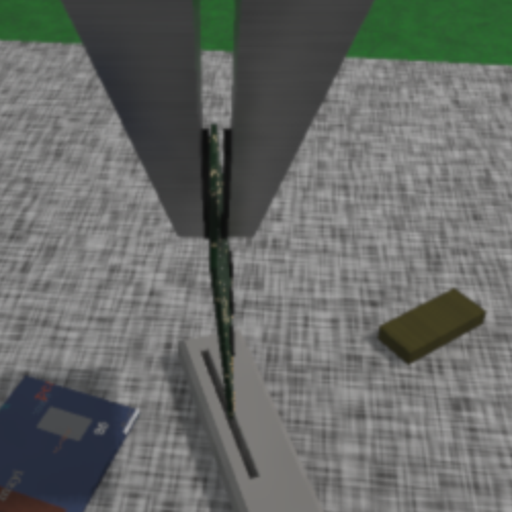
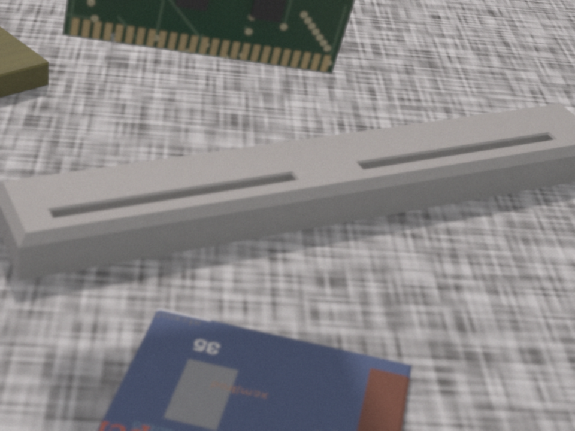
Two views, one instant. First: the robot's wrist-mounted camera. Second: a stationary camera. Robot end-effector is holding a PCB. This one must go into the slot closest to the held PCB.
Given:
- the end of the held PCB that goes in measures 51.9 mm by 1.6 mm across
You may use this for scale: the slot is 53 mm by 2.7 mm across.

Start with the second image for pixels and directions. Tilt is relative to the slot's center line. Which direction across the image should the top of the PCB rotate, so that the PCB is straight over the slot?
Left

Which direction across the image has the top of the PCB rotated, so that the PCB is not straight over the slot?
Right

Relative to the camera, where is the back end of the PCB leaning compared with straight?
Toward the camera

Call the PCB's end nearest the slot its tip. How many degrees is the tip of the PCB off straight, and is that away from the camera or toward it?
4.4°, away from the camera

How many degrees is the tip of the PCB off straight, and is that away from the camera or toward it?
4.4°, away from the camera

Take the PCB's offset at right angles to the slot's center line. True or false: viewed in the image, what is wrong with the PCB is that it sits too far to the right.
True

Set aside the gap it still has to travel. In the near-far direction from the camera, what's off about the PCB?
It's too far from the camera.

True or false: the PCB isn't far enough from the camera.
False

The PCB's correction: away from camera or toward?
Toward the camera.

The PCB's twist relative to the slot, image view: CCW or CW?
CW

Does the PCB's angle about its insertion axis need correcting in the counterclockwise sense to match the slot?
Yes.

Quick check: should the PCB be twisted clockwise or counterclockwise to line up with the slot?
counterclockwise
